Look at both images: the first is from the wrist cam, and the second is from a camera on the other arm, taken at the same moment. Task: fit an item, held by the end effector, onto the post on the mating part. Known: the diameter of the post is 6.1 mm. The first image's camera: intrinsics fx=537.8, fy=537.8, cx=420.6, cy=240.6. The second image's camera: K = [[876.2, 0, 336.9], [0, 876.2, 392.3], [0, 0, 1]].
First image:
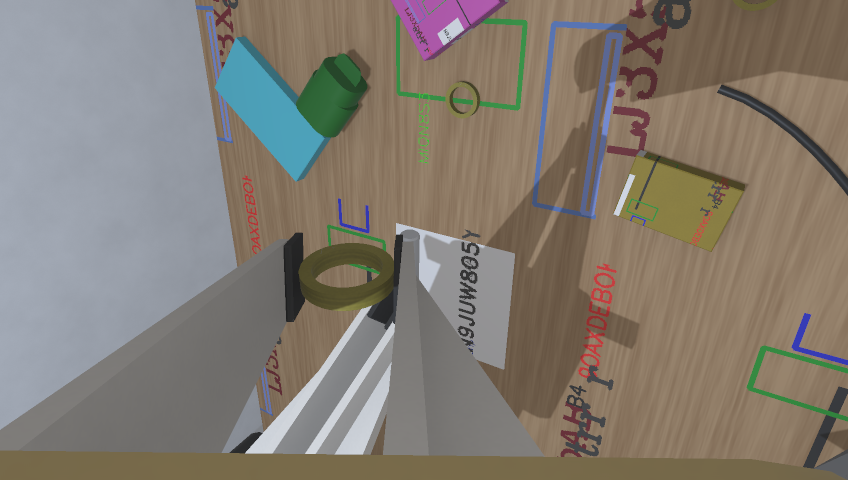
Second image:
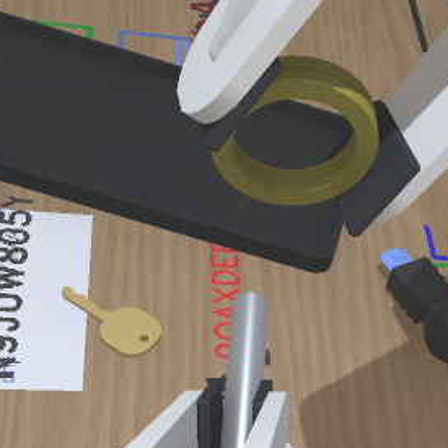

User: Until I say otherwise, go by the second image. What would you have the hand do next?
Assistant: Swing the item's tail end 4° right and 4° towards the camera, pivoting on its leading end. Move the item 5.4 mm left and 32.1 mm away from the camera. Then slide it straight on.
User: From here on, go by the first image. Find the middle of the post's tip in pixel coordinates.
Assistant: [409, 234]
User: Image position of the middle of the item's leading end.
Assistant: [348, 283]
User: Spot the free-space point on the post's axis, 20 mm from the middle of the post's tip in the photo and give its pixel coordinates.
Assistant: [410, 175]
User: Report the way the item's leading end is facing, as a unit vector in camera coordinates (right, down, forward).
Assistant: [0.00, 0.86, 0.50]
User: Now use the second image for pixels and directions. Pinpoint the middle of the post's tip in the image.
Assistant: [250, 299]
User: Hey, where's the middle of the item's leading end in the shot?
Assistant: [295, 148]
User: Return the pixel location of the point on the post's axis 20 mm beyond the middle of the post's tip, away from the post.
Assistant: [257, 205]
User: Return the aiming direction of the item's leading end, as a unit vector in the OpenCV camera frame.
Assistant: [0.07, 0.86, -0.50]
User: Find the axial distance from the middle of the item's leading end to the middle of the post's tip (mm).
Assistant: 5.0
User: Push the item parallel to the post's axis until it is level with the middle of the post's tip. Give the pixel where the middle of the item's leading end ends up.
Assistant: [293, 176]
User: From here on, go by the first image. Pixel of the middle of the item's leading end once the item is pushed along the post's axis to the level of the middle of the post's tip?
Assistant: [349, 297]
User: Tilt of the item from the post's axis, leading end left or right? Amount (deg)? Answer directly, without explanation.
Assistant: 1° right
